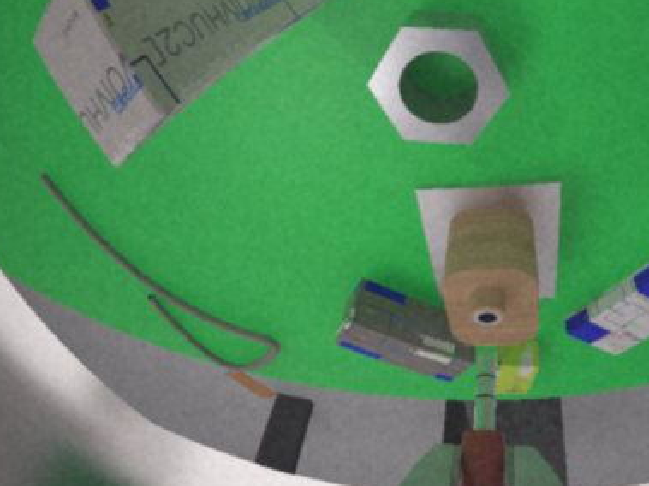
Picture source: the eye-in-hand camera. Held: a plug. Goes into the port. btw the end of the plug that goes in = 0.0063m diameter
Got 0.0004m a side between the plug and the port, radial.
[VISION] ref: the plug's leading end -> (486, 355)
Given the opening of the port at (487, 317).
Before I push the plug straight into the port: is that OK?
Yes. It's lined up and straight, so slide it straight in.
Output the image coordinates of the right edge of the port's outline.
(497, 318)
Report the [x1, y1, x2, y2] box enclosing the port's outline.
[477, 312, 497, 323]
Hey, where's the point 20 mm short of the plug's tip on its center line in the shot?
(485, 407)
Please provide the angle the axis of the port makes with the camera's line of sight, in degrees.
56.0
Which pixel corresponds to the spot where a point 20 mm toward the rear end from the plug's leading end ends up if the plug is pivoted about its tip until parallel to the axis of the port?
(485, 407)
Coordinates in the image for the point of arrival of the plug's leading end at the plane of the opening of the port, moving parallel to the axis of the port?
(487, 318)
